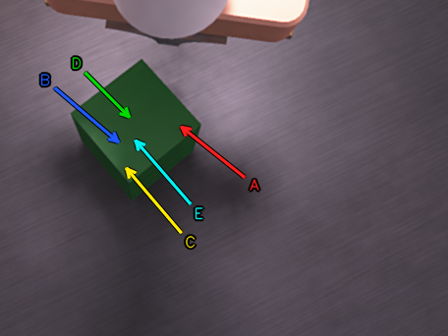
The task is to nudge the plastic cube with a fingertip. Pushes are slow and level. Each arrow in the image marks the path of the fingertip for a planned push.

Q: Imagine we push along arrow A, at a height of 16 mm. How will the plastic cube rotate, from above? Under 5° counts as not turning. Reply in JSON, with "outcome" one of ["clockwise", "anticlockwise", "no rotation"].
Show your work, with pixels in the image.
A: The push goes from (243, 176) to (181, 127).
In the image, it goes mostly left.
The center of mass is at (136, 133). Projected to the push's height, it's at (136, 138).
The push's line passes above the center of mass.
Pushing left, above the center of mass, turns it counterclockwise.
Answer: {"outcome": "anticlockwise"}
